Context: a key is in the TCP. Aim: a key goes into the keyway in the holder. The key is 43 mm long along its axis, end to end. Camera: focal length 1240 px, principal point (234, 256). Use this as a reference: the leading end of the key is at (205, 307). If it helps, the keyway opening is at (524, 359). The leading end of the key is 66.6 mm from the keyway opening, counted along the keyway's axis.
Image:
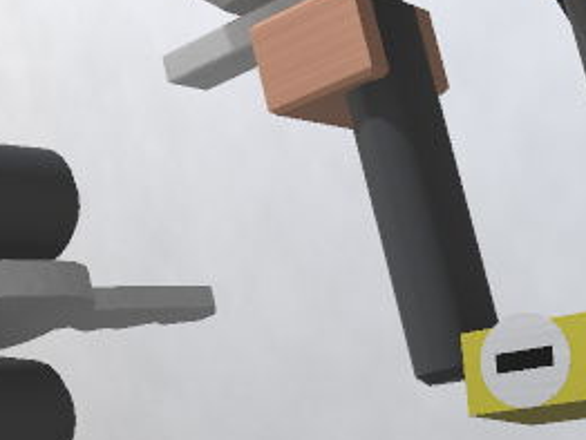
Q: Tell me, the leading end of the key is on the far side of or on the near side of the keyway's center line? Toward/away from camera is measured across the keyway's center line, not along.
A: far side

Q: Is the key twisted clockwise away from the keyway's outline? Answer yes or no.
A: No

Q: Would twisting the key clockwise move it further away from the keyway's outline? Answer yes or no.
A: No

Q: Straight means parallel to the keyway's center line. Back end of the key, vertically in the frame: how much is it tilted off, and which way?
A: 10°, down

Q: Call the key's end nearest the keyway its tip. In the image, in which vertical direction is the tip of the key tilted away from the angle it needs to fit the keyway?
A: Up

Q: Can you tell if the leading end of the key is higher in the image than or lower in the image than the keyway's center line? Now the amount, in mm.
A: 2.8 mm lower

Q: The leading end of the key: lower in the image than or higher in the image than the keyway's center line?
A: lower

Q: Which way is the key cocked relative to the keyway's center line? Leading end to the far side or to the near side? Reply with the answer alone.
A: near side

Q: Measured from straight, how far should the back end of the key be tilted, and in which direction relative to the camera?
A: 3°, toward the camera
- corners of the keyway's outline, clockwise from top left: (495, 354), (551, 345), (554, 365), (497, 374)
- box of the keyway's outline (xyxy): [495, 345, 554, 374]
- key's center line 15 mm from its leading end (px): (107, 309)
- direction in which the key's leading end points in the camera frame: [0.67, 0.01, 0.74]
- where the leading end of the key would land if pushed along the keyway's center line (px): (470, 365)
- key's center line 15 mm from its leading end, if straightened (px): (116, 287)
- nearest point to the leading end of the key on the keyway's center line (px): (269, 296)
